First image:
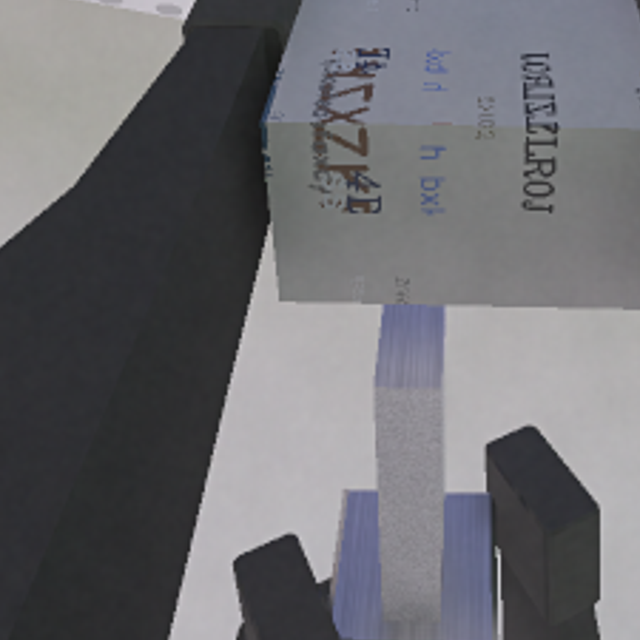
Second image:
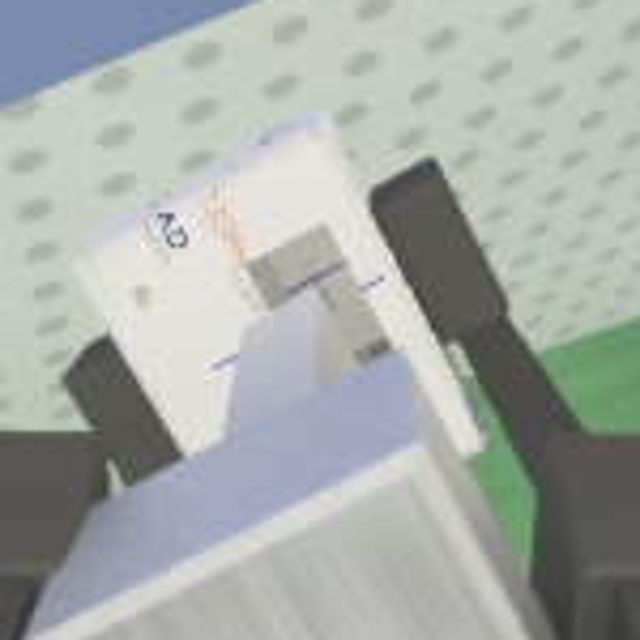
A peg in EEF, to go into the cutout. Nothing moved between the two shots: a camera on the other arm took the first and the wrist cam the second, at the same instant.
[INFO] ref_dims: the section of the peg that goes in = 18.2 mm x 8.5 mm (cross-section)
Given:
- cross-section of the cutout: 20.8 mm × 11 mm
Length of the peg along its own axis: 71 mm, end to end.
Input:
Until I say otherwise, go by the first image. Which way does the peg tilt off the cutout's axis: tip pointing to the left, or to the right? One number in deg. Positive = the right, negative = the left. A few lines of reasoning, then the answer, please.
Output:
Tip at (412, 331)
50 mm back along its center line: (415, 564)
If it were straight, that would be at (416, 564)
The difference has a component of 1.4 px to the left
At about 6.44 px/mm, that's 1.4 / 6.44 = 0.2 mm
Its rear end leans asin(0.2 / 50) = 0° that way
Answer: 0
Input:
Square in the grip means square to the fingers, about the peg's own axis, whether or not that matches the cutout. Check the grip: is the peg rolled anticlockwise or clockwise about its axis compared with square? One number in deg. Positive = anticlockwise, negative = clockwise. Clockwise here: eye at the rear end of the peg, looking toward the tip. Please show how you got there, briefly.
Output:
Across its tip, its midline runs from (379, 330) to (444, 332)
Square in the fingers, that would run from (382, 342) to (441, 320)
So it's rolled about 29° anticlockwise
Answer: 29
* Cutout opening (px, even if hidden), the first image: (406, 155)
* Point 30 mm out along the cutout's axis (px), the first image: (410, 340)
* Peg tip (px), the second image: (322, 383)
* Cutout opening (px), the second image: (326, 318)
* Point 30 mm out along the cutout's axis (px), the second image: (326, 389)
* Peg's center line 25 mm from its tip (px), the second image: (323, 464)
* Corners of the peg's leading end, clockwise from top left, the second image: (243, 327), (316, 287), (400, 438), (328, 475)
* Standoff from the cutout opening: 28.6 mm
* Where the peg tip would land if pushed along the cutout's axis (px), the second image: (323, 317)
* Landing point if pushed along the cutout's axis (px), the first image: (409, 154)
